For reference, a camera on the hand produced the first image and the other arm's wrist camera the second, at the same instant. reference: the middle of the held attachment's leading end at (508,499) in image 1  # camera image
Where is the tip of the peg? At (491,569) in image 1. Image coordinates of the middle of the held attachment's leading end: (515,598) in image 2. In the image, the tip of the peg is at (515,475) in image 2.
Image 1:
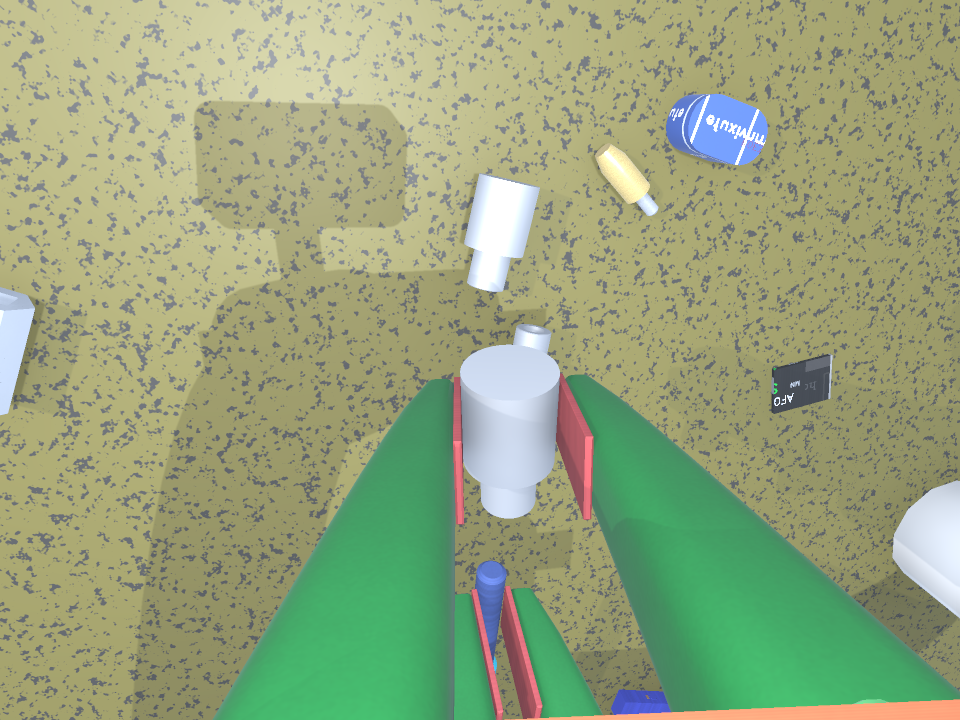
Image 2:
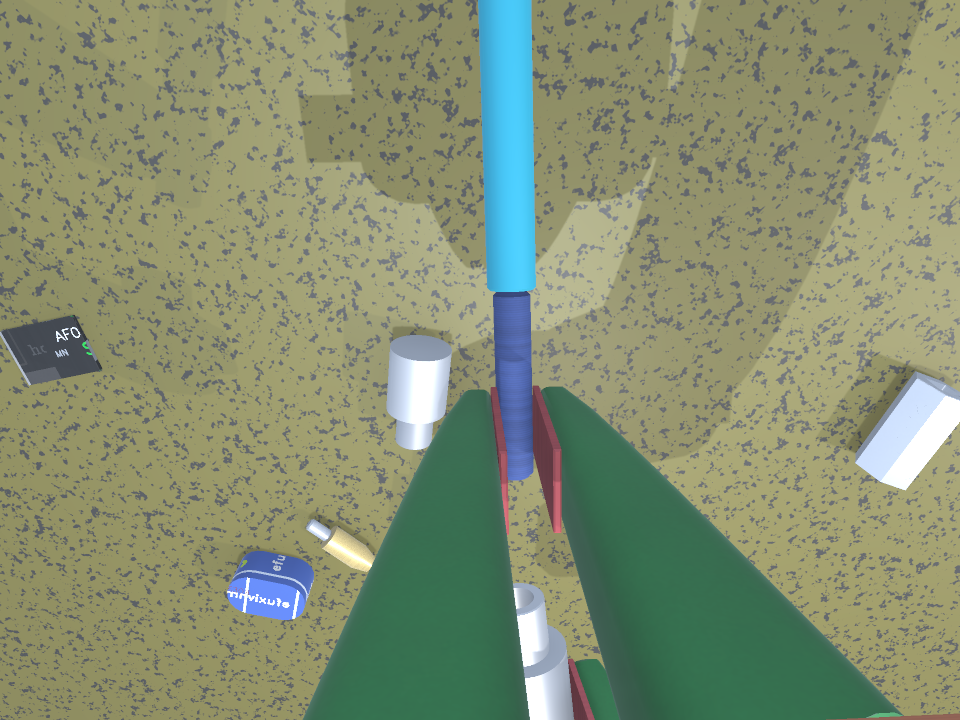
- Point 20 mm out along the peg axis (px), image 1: (498,522)
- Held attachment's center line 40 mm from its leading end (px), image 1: (509,375)
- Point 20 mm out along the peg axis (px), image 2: (517,548)
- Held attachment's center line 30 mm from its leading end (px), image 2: (528,697)
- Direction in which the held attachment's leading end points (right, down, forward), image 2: [-0.12, -0.97, -0.23]
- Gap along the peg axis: 32.2 mm
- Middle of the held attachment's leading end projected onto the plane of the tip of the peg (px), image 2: (513,480)
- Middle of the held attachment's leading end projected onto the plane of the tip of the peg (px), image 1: (497,578)

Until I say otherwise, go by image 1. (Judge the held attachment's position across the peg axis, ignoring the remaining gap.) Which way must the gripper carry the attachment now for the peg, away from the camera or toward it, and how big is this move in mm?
Away from the camera, 2.7 mm.

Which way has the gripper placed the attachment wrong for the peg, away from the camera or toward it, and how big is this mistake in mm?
Toward the camera, 2.7 mm.

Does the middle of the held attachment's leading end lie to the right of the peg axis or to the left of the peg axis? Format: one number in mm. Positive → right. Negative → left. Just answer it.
1.9

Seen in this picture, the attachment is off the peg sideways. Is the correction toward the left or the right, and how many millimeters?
Toward the left, 1.9 mm

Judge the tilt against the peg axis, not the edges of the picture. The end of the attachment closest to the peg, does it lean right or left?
It leans right.

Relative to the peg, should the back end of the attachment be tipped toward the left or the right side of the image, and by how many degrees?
Toward the right side, 5 degrees

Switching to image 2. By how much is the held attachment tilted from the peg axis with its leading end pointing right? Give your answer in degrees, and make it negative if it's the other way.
-5

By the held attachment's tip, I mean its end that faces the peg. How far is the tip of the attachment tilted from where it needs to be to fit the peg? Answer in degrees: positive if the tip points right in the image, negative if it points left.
-5°
